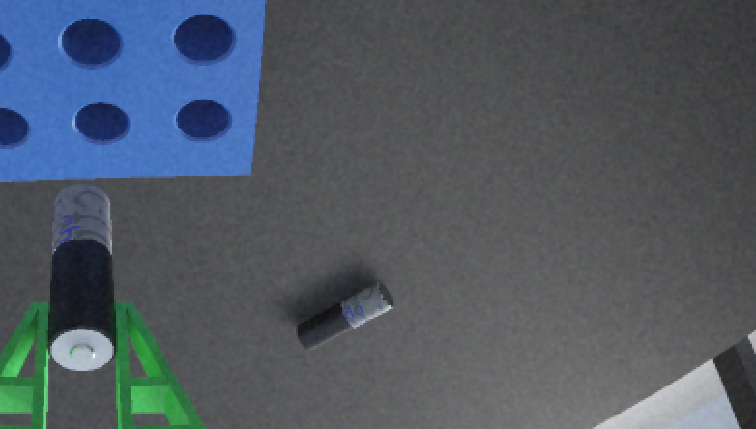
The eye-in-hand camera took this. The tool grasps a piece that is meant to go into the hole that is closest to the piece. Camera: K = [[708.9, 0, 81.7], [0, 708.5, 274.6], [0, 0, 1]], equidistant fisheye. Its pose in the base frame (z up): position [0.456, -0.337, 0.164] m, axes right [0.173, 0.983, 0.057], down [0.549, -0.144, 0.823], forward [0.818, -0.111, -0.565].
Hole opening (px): (101, 124)
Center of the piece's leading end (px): (82, 205)
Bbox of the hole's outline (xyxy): [74, 104, 127, 142]
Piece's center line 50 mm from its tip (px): (82, 351)
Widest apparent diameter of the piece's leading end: 55 px
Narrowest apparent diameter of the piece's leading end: 44 px
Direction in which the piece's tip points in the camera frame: [0.00, -0.67, 0.74]
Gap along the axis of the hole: 27 mm
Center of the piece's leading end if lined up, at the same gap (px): (96, 198)
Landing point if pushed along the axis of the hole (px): (87, 131)
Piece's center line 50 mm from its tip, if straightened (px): (68, 381)
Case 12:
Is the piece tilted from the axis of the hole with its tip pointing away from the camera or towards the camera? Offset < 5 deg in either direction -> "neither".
Away
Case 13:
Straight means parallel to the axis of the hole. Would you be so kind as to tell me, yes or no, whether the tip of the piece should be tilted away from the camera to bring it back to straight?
No
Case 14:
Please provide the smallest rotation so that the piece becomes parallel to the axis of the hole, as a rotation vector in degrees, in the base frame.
[6, 13, 2]
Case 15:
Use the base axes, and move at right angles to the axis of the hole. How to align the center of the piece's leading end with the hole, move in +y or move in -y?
+y
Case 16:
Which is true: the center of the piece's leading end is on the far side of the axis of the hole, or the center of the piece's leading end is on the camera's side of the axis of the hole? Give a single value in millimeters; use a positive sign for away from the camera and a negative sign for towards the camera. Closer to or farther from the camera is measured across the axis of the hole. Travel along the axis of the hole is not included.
3
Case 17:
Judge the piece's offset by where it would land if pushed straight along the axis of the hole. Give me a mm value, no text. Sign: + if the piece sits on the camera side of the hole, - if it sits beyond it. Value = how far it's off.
-3
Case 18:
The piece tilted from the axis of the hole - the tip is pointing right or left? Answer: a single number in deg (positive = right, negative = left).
-3
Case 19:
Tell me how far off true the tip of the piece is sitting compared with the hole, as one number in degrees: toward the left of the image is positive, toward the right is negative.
3°
